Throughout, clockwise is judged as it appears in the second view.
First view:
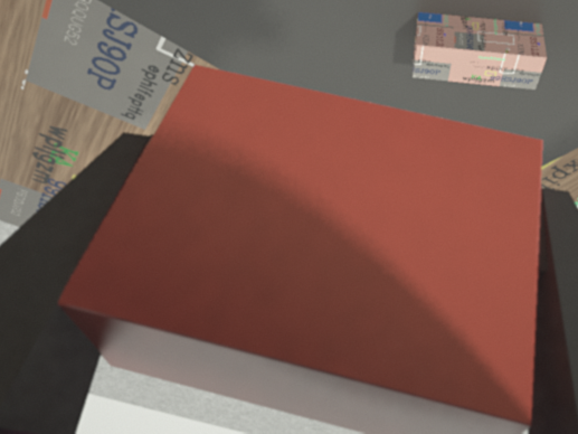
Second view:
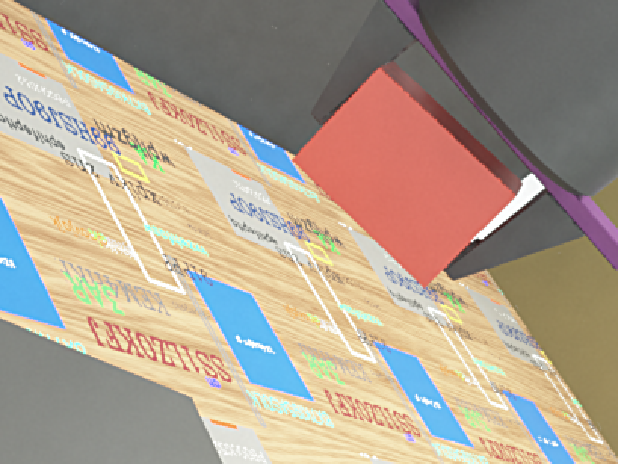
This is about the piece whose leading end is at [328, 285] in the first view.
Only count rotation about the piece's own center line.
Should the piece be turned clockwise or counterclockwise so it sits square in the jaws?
clockwise
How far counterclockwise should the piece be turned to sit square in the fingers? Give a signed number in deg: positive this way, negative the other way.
-6
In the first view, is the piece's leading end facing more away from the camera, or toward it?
away
